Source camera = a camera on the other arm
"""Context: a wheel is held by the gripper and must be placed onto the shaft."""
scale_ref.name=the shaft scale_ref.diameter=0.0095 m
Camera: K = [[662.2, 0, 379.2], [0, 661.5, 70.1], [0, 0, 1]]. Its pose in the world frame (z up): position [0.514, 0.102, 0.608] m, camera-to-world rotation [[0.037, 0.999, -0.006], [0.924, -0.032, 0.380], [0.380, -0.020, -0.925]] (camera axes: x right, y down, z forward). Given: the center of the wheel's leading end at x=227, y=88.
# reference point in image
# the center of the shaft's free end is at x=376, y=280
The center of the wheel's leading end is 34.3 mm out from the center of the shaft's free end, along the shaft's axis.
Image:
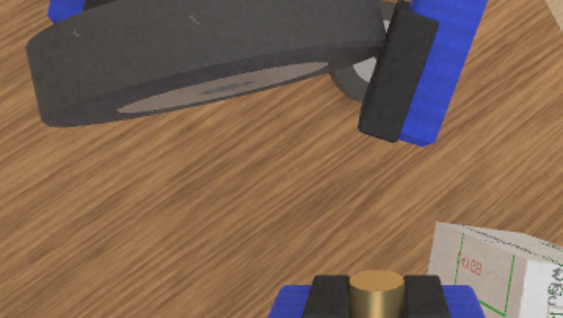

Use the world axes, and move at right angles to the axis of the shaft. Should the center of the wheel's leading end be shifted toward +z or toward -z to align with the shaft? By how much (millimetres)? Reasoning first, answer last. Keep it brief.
Move to the right ≈ 25.4 mm, along [0.03, 0.96, 0.27]
Move further from the camera ≈ -1.8 mm, along [-0.09, 0.27, -0.96]
z: 25.4 × 0.27 + -1.8 × -0.96 = 8.6 mm
Answer: +z, 8.6 mm
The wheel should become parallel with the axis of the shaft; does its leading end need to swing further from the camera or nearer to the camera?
further
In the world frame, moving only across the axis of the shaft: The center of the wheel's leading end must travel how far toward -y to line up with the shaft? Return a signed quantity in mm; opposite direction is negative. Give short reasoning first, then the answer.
Move to the right ≈ 25.4 mm, along [0.03, 0.96, 0.27]
Move further from the camera ≈ -1.8 mm, along [-0.09, 0.27, -0.96]
y: 25.4 × 0.96 + -1.8 × 0.27 = 23.9 mm
Answer: -23.9
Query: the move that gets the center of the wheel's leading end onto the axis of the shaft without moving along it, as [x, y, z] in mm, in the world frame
[0.8, 24.0, 8.6]
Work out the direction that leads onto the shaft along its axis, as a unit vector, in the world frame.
[1.00, 0.00, -0.10]
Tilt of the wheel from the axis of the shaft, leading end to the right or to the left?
right
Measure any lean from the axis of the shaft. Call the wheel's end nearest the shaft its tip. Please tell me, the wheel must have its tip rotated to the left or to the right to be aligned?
To the left.
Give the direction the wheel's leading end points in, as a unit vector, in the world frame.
[0.98, 0.17, 0.13]
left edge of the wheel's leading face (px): x=54, y=128
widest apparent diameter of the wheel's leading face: 354 px
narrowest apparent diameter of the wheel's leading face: 30 px
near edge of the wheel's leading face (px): x=193, y=76
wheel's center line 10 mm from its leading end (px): x=213, y=31
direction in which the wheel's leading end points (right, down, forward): [0.24, 0.97, -0.06]
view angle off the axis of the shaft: 68°
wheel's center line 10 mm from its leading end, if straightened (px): x=225, y=29
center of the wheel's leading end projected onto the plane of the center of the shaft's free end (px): x=230, y=282
